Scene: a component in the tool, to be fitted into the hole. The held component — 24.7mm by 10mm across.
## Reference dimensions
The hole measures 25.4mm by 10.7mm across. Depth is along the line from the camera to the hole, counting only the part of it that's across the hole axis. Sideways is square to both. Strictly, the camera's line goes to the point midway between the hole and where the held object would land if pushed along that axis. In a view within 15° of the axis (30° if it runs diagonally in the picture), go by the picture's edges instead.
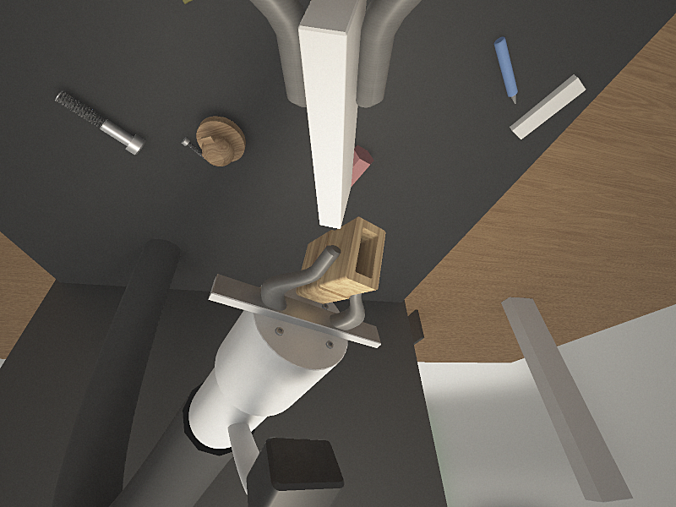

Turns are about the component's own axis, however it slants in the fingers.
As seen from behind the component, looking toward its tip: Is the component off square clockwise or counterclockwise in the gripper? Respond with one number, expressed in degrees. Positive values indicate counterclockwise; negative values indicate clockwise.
-13
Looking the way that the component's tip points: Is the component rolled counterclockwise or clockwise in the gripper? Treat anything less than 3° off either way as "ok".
Clockwise
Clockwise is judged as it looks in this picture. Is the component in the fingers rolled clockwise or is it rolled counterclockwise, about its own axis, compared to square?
Clockwise
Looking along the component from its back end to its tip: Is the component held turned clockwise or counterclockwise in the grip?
Clockwise
